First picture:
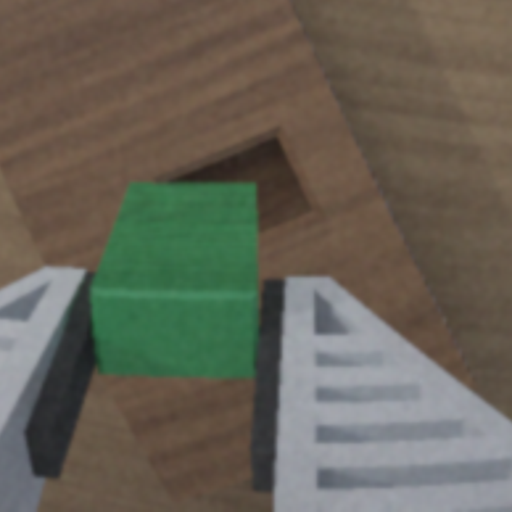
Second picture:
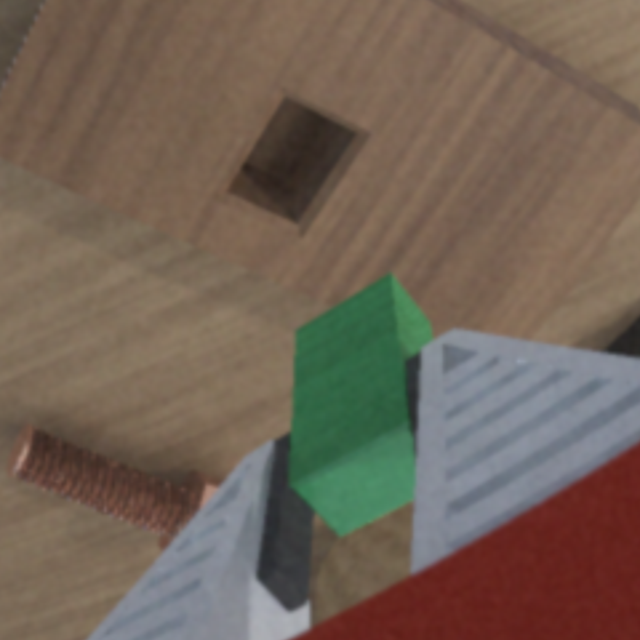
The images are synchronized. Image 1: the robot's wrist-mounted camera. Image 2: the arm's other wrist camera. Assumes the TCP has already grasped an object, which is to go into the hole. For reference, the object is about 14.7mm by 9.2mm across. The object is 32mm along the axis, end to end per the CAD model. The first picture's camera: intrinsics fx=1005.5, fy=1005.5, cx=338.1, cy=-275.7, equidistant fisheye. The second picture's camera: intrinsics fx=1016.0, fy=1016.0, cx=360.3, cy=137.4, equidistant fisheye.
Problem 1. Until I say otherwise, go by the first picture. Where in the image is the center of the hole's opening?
(239, 198)
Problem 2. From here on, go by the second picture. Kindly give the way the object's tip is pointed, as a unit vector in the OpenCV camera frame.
[-0.03, -0.37, 0.93]
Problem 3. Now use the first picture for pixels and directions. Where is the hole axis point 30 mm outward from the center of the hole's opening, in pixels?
(222, 247)
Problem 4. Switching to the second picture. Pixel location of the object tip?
(362, 324)
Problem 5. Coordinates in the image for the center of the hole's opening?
(292, 166)
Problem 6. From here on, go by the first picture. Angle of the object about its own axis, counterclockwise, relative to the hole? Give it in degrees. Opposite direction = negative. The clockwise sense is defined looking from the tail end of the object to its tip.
-24
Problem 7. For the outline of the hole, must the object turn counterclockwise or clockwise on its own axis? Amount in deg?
counterclockwise, 24°
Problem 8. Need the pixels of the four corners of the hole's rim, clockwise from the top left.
(165, 183), (276, 137), (313, 213), (202, 258)
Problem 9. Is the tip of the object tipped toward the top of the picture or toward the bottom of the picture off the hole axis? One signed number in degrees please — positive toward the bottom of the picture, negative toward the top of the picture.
-7
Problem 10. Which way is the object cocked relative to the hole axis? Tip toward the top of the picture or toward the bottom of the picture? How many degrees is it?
up, 7°
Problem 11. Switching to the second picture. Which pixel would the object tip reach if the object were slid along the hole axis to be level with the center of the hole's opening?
(325, 183)
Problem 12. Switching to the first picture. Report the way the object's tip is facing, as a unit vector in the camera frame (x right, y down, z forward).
[-0.08, 0.13, 0.99]
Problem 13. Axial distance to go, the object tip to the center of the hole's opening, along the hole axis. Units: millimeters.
38.4 mm
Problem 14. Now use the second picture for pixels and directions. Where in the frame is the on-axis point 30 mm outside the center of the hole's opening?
(313, 269)
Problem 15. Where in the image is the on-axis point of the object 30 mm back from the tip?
(372, 475)
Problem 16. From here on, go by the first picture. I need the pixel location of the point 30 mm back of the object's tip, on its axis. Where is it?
(176, 330)
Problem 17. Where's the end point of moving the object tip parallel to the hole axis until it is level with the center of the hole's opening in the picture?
(222, 162)
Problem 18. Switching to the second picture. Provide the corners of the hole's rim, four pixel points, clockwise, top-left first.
(285, 99), (358, 136), (298, 229), (226, 196)
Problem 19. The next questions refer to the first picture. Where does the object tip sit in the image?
(194, 217)
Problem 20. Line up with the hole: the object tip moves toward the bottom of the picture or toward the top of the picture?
down
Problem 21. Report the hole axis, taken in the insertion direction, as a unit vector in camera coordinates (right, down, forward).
[-0.03, 0.25, 0.97]
